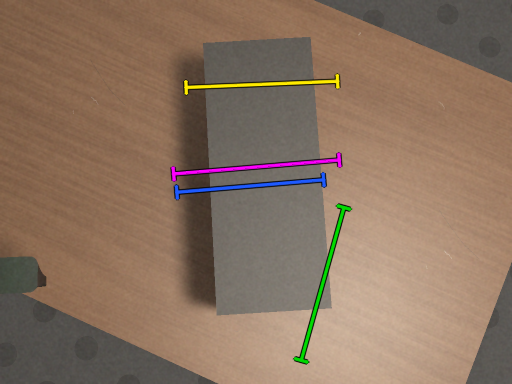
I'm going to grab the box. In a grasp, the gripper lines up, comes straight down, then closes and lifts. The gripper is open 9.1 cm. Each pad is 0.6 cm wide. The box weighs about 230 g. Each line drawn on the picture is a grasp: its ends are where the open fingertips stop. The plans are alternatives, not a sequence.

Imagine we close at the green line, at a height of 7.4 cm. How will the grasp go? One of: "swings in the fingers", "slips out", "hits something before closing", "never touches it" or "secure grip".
slips out

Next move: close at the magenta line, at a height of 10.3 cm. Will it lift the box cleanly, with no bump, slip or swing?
No
